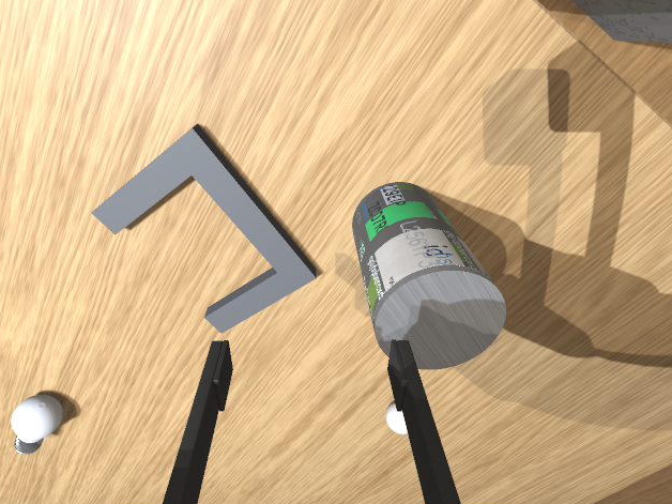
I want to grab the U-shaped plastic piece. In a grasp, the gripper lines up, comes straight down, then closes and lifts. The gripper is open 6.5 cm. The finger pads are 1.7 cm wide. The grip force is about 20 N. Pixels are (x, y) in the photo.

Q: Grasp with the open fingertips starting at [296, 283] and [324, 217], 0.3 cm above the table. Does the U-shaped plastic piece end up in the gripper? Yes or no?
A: No
